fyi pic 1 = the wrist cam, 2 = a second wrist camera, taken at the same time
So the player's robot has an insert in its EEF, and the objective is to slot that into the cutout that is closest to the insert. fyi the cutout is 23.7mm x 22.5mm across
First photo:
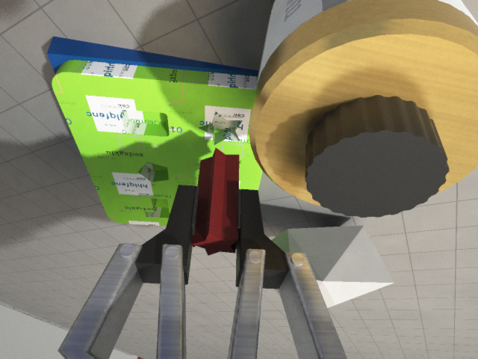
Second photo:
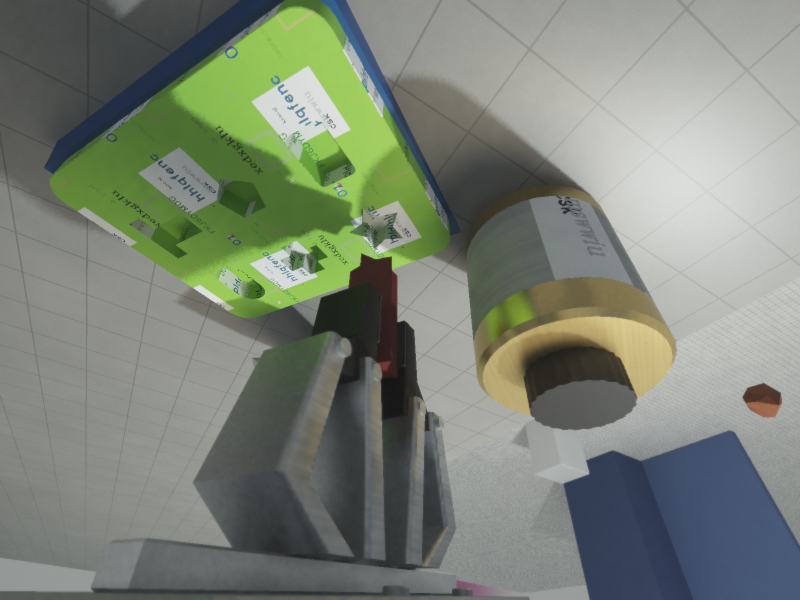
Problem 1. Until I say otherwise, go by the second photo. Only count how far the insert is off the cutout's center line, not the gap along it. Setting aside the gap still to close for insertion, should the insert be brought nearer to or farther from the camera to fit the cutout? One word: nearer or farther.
nearer
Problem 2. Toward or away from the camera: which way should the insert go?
Toward the camera
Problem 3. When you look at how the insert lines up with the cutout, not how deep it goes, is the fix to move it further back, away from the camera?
No
